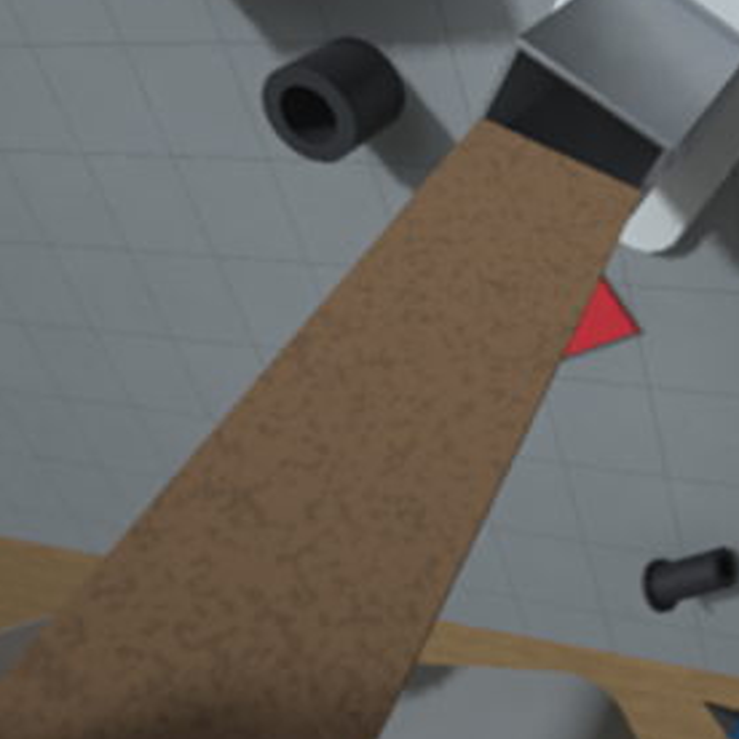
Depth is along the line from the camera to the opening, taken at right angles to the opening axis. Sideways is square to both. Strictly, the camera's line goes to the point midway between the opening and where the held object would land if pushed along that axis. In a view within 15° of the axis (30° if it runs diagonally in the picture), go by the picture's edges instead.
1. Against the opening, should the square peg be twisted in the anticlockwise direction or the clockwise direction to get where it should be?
clockwise

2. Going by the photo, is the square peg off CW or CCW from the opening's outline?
It's off 7° CCW.

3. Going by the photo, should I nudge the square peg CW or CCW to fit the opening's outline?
Nudge it 7° CW.

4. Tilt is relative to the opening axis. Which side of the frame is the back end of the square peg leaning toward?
Right

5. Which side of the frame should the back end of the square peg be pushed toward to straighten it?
Left

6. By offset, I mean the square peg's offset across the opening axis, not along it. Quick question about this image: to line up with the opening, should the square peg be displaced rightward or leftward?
It should be displaced leftward.

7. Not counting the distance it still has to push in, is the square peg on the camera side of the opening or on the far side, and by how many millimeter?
On the far side, 2.2 mm.
